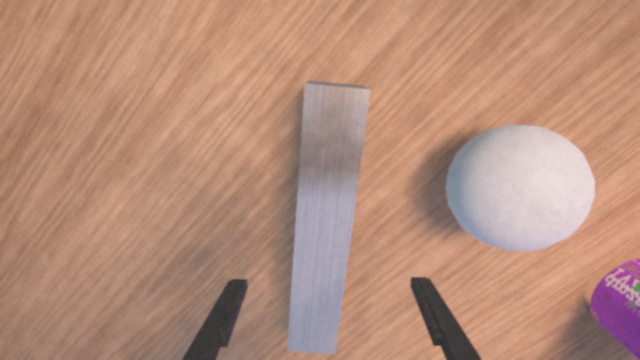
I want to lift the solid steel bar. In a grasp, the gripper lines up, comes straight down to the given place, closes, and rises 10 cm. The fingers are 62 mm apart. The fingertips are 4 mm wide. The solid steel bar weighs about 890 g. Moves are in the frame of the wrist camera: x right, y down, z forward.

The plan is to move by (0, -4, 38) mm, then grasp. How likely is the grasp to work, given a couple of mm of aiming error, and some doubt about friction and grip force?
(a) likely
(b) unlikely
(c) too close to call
a

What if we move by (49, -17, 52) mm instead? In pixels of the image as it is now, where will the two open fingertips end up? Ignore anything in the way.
(358, 221) and (472, 219)

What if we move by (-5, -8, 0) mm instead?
(234, 262) and (396, 260)
